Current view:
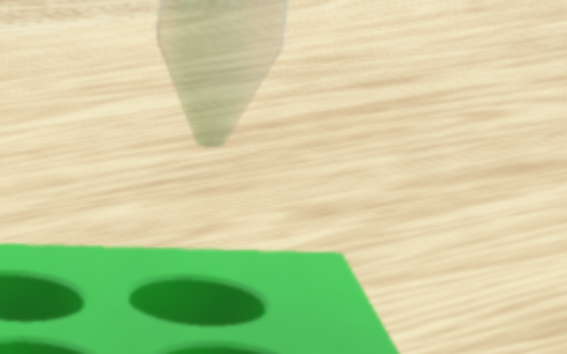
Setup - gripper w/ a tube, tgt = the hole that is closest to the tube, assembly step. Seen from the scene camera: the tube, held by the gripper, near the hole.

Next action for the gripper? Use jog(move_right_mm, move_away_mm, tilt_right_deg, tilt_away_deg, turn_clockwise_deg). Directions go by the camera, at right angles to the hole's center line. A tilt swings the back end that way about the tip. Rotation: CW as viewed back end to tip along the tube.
jog(0.4, -2.1, 0, 13, 0)
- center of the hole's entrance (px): [197, 299]
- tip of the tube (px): [210, 139]
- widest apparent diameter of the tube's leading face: 31 px
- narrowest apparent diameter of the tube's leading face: 16 px
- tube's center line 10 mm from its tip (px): [217, 66]
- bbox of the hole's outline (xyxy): [129, 275, 266, 324]
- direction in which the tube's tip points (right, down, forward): [-0.01, 0.75, 0.66]
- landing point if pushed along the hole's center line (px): [195, 293]
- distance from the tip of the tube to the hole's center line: 2 mm
